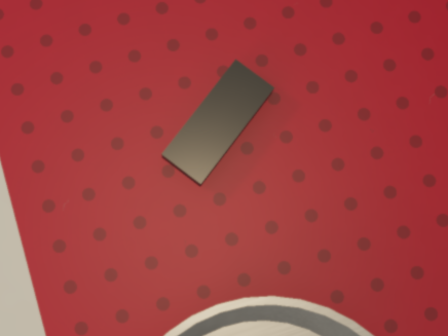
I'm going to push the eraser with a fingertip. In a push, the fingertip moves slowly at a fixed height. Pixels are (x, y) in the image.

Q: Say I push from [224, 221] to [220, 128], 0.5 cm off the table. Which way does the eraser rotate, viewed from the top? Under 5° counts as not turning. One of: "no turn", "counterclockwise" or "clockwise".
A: clockwise
